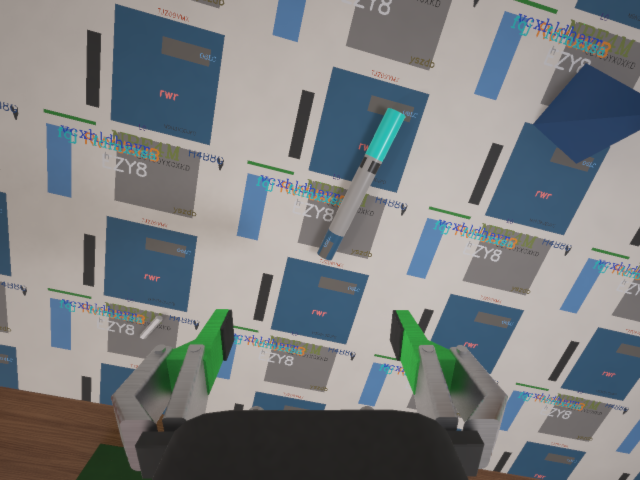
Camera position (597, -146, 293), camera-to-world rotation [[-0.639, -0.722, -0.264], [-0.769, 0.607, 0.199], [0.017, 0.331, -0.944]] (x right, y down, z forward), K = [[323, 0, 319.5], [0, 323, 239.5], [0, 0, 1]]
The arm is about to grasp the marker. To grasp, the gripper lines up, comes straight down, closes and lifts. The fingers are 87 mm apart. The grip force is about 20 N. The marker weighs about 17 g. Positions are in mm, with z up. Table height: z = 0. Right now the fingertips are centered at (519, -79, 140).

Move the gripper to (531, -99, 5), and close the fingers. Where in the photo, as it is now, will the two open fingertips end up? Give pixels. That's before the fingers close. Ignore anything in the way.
(274, 218) and (368, 219)

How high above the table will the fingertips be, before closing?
5 mm

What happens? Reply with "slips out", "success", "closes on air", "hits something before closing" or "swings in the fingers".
success
